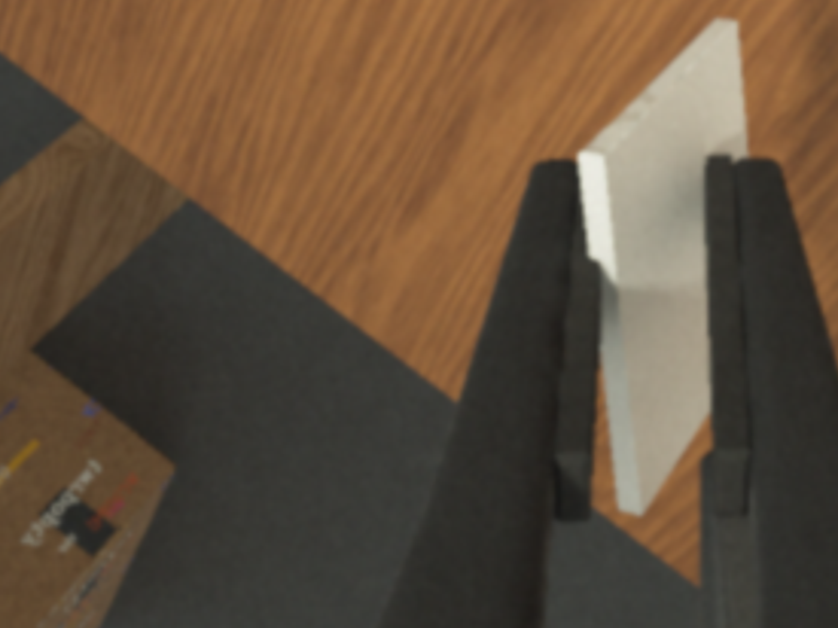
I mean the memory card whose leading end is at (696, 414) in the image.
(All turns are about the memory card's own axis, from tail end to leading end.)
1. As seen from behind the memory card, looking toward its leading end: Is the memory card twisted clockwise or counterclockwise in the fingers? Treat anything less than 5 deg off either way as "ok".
Clockwise
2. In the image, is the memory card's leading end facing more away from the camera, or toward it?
Away
